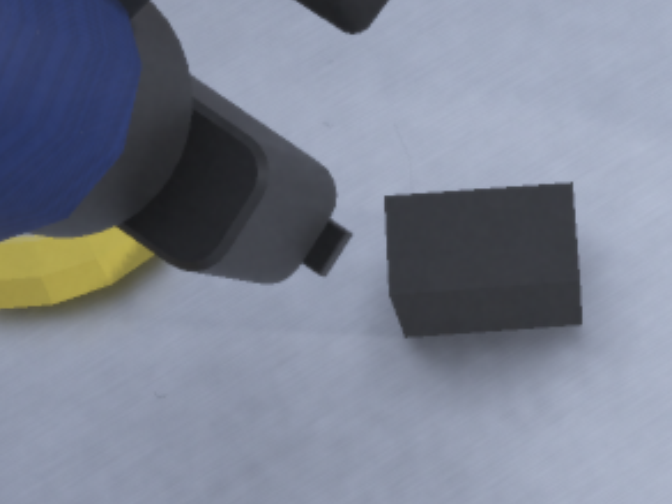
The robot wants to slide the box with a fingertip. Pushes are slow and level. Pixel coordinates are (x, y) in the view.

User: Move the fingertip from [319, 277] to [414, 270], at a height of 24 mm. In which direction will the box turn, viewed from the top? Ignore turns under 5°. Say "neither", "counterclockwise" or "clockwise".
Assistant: neither
